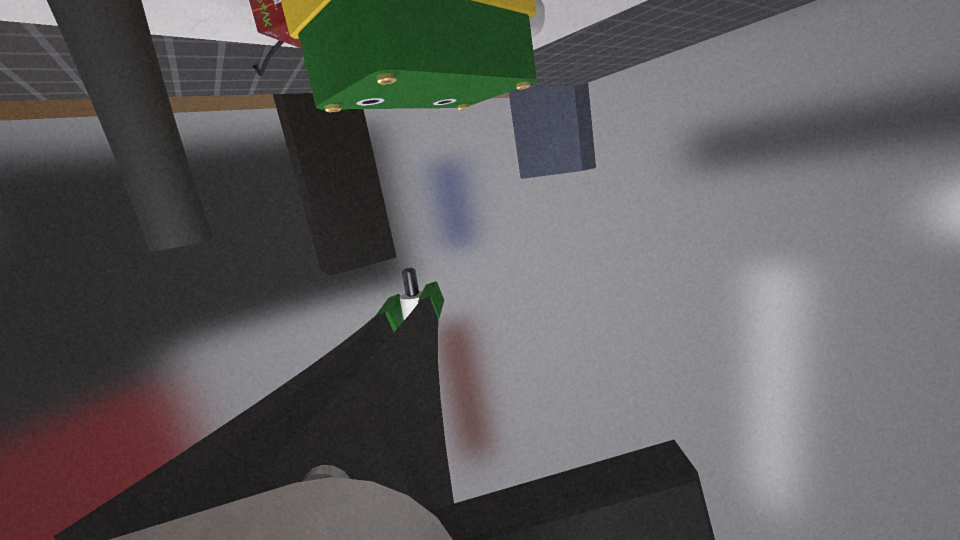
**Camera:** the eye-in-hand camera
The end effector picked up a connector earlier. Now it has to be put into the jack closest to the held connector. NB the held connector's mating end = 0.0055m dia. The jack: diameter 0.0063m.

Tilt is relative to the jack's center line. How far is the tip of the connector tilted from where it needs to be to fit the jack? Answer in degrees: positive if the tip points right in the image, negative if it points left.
+3°
